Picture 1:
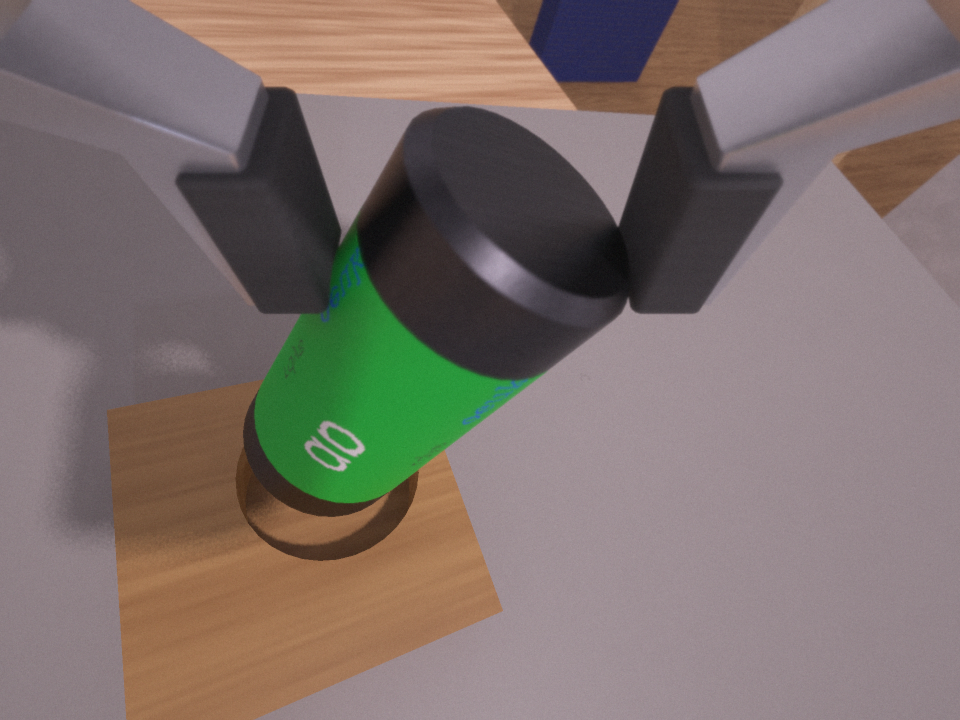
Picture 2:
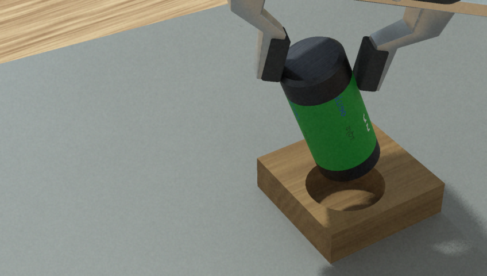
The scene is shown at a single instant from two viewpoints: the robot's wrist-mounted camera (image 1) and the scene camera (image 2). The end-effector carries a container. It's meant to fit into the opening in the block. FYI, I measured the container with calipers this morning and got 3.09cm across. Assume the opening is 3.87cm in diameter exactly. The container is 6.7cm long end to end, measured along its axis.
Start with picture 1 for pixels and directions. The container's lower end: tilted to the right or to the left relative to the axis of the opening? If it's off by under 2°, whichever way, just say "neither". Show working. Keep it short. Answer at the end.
Lower end at (325, 441)
50 mm back along its center line: (458, 289)
If it were straight, that would be at (324, 274)
The difference has a component of 137.2 px to the right
At about 8.18 px/mm, that's 137.2 / 8.18 = 16.8 mm
Its top leans asin(16.8 / 50) = 20° that way, so its lower end points to the left
=> left

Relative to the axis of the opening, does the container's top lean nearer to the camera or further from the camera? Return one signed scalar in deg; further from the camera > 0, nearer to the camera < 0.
+1
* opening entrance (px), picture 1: (331, 468)
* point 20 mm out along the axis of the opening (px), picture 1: (332, 432)
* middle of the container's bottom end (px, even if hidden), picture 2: (349, 158)
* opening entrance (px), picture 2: (345, 183)
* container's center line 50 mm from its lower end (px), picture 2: (319, 85)
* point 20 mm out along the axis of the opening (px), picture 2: (347, 151)
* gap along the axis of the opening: 15.5 mm
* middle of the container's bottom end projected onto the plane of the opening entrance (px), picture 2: (347, 183)
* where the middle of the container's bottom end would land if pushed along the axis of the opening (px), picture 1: (325, 467)

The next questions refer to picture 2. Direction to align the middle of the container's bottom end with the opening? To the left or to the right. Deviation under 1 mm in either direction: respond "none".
left

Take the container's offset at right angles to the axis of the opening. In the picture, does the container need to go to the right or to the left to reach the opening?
It needs to go to the left.
